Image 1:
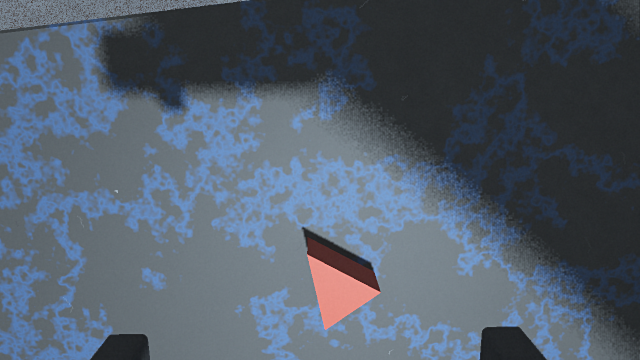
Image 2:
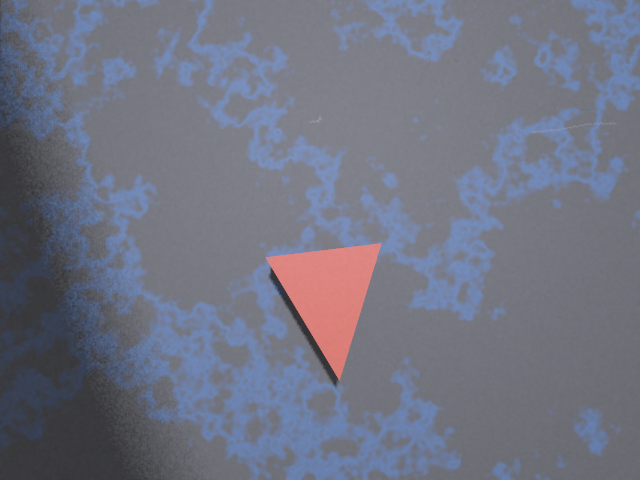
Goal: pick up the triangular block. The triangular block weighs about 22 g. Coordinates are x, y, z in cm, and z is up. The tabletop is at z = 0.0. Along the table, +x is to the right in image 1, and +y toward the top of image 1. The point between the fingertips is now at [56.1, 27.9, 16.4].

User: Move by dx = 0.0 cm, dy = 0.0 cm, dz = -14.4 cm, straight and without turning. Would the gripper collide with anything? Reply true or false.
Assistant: false

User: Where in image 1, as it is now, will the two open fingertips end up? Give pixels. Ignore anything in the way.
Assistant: [240, 199] and [386, 197]
